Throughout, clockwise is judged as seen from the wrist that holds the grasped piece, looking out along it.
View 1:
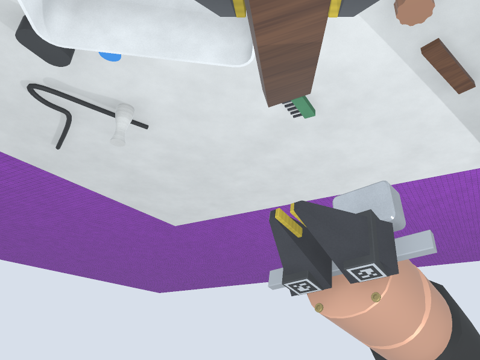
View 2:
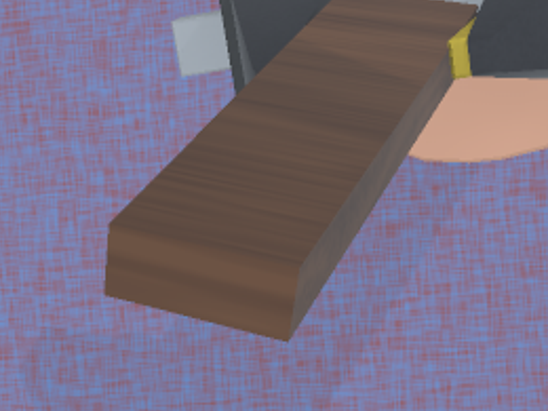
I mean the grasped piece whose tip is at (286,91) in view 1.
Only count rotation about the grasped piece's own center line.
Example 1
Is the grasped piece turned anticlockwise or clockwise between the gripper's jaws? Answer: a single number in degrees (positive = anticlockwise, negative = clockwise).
19
